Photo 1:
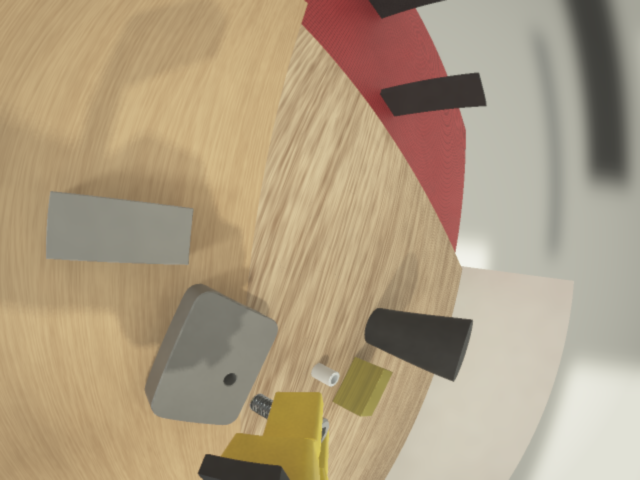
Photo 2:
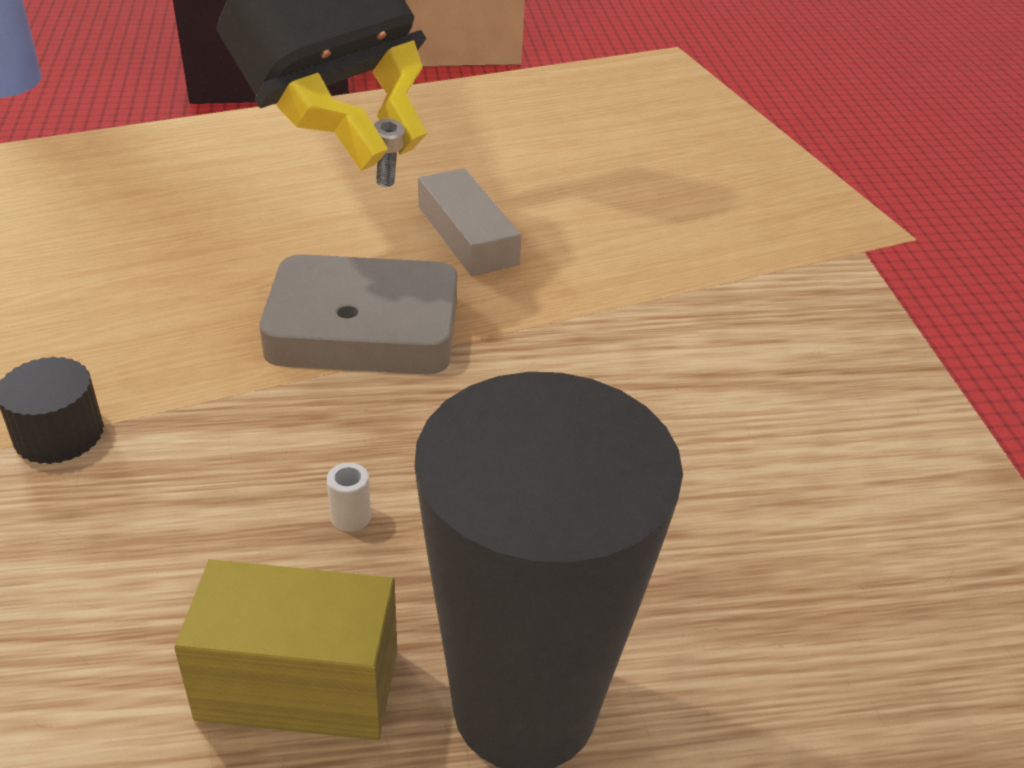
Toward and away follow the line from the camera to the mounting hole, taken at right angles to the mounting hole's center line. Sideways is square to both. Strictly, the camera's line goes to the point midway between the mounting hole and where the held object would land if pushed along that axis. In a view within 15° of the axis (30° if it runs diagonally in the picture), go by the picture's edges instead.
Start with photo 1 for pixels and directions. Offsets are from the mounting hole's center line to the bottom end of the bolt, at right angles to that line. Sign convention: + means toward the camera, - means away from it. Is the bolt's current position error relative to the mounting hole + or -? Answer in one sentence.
The error is +.
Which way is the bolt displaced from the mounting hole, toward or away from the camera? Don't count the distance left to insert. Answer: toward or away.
toward
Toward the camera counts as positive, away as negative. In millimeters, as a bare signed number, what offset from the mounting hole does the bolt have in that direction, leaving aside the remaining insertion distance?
37
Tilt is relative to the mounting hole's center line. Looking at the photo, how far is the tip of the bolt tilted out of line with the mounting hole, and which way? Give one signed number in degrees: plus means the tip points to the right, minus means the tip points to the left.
-10°
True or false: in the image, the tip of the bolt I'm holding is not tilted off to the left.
False
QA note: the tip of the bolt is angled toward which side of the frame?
Left
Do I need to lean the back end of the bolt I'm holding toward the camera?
Yes.
